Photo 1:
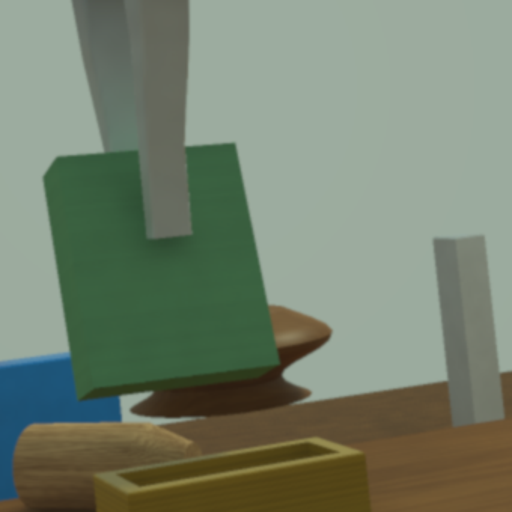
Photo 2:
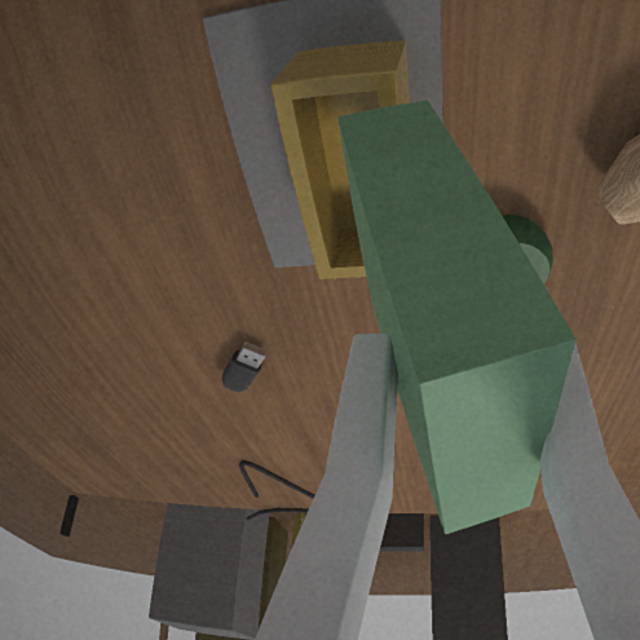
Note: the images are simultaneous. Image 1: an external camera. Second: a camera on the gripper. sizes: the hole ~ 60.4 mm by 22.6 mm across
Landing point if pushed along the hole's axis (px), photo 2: (401, 166)
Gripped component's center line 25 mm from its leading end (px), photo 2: (419, 279)
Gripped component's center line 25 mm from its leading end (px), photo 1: (164, 299)
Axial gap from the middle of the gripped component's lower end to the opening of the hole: 22 mm
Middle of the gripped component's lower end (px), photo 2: (394, 212)
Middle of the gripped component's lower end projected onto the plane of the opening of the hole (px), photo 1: (186, 458)
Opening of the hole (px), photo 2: (349, 189)
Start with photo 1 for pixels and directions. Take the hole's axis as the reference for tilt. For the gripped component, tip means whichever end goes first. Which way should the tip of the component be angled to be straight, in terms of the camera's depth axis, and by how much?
Away from the camera, 16.5°
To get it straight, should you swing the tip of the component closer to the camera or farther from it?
farther
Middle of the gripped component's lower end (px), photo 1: (178, 382)
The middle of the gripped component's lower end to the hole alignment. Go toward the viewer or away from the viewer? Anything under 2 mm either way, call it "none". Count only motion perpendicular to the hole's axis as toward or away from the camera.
Toward
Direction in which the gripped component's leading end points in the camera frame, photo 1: [0.17, 0.93, -0.33]
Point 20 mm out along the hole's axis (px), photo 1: (220, 392)
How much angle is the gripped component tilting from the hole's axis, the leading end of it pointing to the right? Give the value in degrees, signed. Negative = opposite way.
+4.7
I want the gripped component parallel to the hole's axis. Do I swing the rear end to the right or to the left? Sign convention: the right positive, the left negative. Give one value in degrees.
+4.7
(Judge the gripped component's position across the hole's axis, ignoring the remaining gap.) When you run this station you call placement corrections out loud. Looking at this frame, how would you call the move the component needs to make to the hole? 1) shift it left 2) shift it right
2
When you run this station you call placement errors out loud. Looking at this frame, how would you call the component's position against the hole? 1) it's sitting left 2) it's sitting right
1
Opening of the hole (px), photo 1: (227, 463)
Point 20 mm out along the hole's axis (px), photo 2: (337, 232)
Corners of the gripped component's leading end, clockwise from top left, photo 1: (77, 401), (93, 388), (280, 364), (257, 377)
